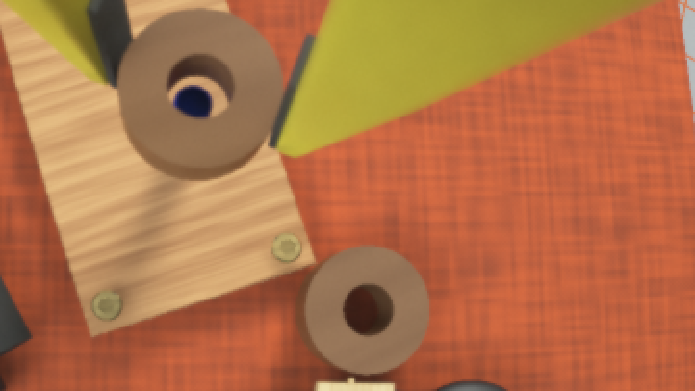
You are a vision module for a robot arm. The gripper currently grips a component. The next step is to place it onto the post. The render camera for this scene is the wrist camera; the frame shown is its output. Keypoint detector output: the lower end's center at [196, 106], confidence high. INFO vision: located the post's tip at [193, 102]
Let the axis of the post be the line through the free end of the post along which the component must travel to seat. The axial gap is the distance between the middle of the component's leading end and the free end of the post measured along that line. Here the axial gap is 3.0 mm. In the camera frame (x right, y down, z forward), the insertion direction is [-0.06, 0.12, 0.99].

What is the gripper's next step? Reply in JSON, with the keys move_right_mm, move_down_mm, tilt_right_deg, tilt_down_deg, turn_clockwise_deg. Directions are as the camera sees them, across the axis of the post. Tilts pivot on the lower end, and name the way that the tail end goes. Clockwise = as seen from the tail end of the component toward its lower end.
{"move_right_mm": -0.6, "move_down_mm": -1.5, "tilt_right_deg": 0, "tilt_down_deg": 0, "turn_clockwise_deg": 0}
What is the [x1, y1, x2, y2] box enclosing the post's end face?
[176, 87, 209, 118]
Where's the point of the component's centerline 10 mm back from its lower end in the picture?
[199, 92]
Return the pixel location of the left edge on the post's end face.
[176, 102]
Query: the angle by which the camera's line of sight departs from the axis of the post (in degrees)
15
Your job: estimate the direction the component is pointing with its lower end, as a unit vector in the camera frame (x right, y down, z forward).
[-0.06, 0.12, 0.99]
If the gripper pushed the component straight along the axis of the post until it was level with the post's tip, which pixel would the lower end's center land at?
[196, 110]
